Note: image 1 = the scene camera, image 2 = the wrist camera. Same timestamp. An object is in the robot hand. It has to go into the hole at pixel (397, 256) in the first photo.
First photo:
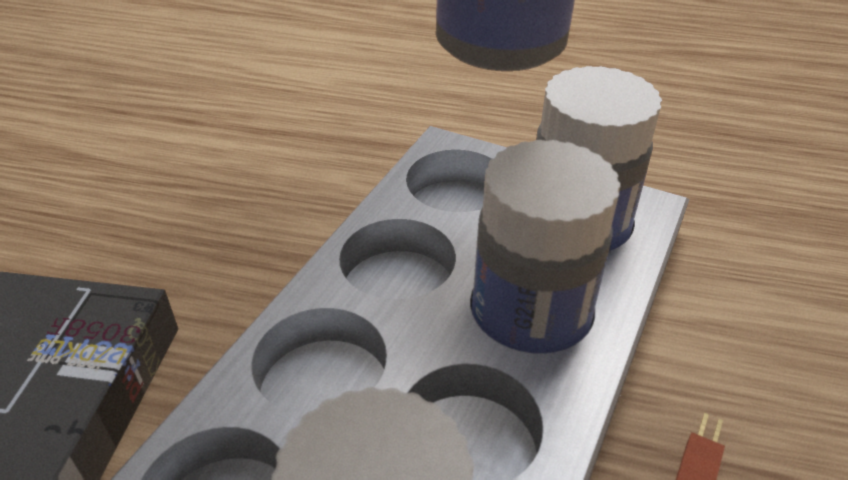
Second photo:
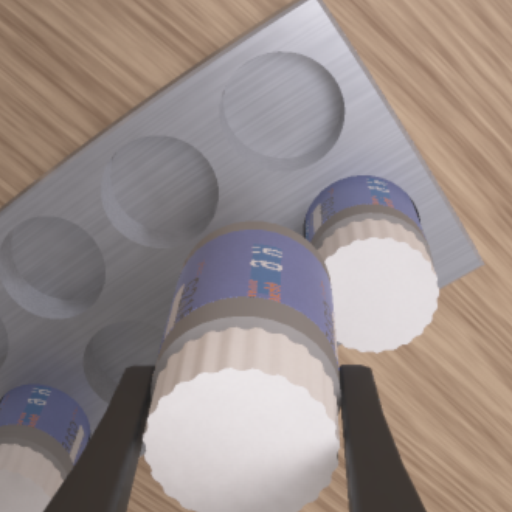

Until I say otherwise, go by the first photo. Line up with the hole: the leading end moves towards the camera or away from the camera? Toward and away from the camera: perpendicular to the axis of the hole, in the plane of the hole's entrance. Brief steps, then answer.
The first photo: leading end at (500, 41), hole at (397, 256)
The second photo: leading end at (255, 287), hole at (159, 193)
Let g be the gap along the axis, d the offset away from the first photo's camera, and s the offset to the right in the first photo
s ≈ 25.6 mm
In the first photo it looks 51.8 mm out along the axis: 0.73 g + 0.69 d - 0.06 s = 51.8
In the second photo it looks 9.6 mm out along the axis: 0.35 g - 0.93 d + 0.08 s = 9.6
Solving: g = 59.6 mm, d = 14.3 mm
Answer: Towards
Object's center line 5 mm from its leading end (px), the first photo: (502, 22)
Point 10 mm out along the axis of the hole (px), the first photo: (396, 230)
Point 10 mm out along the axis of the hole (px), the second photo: (153, 204)
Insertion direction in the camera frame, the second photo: [0.00, -0.53, 0.85]
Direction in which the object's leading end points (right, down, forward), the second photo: [0.00, -0.55, 0.83]
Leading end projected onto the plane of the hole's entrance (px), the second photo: (264, 196)
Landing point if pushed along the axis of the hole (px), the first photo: (485, 226)

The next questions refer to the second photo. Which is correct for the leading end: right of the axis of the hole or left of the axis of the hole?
Right

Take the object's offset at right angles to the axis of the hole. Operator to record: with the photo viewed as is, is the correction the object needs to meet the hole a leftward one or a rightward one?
Leftward
